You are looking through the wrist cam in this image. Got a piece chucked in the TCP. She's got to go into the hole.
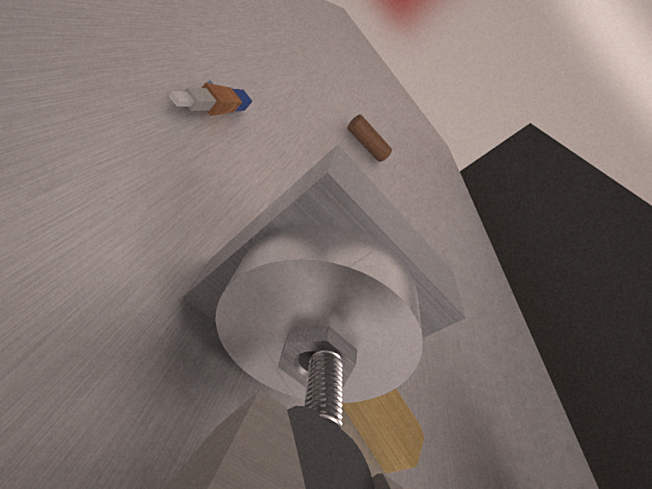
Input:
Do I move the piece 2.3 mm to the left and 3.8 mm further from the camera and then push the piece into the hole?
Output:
No. Tilt the piece's tail end 4° to the left and 6° further from the camera, pivoting on its leading end. Then make that move, and slide it straight in.
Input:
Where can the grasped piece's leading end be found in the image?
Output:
(326, 361)
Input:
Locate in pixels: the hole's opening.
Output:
(315, 365)
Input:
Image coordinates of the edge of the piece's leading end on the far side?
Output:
(324, 372)
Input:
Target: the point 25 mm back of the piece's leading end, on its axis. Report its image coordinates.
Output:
(318, 474)
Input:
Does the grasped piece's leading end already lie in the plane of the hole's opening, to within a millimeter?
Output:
yes
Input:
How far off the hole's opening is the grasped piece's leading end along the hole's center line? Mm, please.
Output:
0.9 mm
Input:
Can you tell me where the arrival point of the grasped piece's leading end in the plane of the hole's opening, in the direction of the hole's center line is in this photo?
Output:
(326, 358)
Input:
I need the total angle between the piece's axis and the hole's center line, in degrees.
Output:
7°
